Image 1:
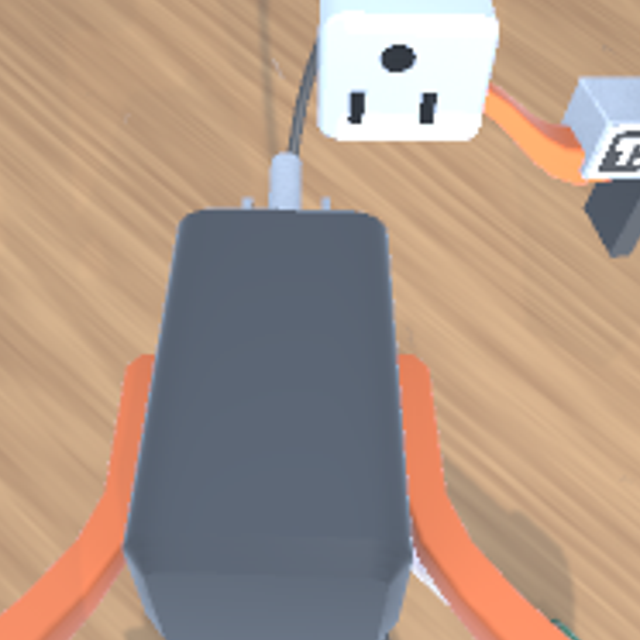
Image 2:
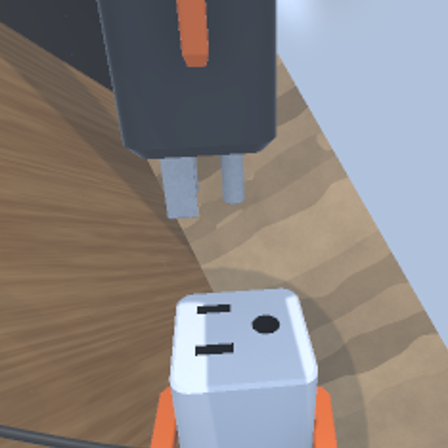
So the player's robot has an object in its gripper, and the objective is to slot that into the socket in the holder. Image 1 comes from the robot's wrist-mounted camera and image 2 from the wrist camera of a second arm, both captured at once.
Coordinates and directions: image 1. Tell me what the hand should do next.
Shift the object 19 mm right and 4 mm toward the camera. Then slide it straight in.
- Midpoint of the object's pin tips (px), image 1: (286, 187)
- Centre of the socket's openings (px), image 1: (394, 85)
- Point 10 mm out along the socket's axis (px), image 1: (398, 123)
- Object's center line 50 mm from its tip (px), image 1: (273, 502)
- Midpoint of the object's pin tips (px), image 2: (207, 202)
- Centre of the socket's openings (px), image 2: (238, 326)
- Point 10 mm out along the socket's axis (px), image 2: (236, 288)
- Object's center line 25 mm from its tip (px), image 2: (197, 86)
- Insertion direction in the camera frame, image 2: [0.01, 0.86, 0.51]
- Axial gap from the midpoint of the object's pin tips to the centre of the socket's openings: 21 mm
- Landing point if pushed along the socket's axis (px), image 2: (213, 278)
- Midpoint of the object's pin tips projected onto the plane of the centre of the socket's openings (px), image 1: (290, 105)
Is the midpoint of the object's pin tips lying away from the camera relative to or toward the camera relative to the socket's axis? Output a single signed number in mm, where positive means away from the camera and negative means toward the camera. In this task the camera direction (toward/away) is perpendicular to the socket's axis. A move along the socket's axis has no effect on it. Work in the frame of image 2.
18
